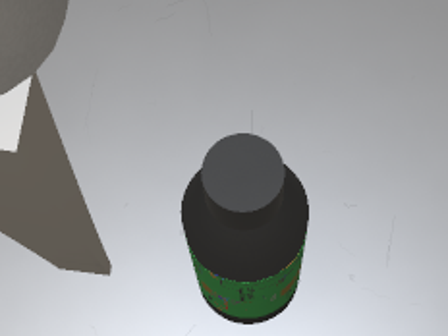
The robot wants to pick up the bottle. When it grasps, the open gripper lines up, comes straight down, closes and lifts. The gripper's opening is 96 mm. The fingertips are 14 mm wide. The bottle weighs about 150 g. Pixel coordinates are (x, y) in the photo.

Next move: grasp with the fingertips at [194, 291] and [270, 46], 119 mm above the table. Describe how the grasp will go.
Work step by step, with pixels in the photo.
Way in: clear.
The fingers overlap it by 18 mm from their tips.
Width at the pads: 28 mm
Once gripped, the pads press on it head-on.
Weight: about 150 g
Center of mass: [246, 239], 7 mm horizontally from the middle of where it's gripped
The pads can hold that.
Answer: It's held firmly, and lifts cleanly.
